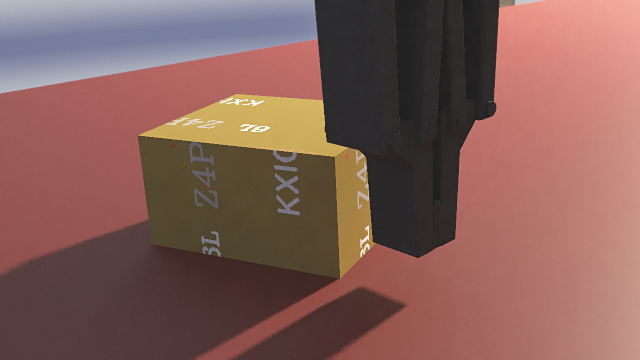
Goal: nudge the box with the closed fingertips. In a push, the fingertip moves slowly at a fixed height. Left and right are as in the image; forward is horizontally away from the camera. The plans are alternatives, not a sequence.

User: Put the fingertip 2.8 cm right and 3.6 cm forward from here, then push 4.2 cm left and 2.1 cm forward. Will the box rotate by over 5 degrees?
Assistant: Yes

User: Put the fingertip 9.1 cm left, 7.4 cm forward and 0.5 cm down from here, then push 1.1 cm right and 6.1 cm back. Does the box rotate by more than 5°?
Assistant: Yes.

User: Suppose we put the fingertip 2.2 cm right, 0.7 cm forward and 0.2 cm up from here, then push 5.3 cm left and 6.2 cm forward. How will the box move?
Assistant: It slides, and turns counterclockwise by about 25° (seen from above).

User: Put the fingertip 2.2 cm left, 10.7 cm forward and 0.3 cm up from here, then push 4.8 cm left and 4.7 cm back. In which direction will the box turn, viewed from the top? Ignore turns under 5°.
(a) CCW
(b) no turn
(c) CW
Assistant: a

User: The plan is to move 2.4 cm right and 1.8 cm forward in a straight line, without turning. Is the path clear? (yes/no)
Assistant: yes
